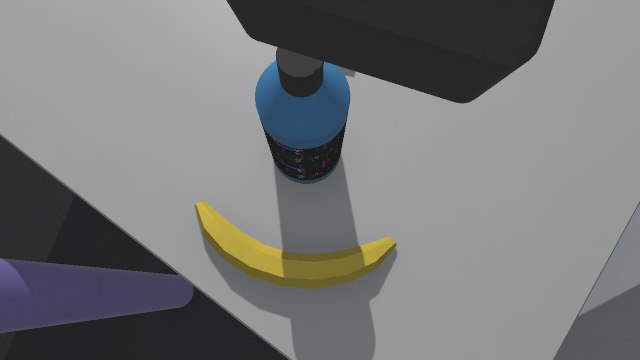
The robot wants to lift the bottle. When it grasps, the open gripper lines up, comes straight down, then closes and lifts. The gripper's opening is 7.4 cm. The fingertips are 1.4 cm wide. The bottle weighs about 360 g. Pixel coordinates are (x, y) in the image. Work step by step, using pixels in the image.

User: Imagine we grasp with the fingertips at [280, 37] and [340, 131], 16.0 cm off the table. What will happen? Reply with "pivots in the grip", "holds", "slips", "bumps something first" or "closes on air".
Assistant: Way in: clear.
The fingers overlap it by 2.2 cm from their tips.
Width at the pads: 2.8 cm
Once gripped, the pads press on it head-on.
Weight: about 360 g
Center of mass: [304, 123], 0.2 cm horizontally from the middle of where it's gripped
The pads can hold that.
Answer: holds
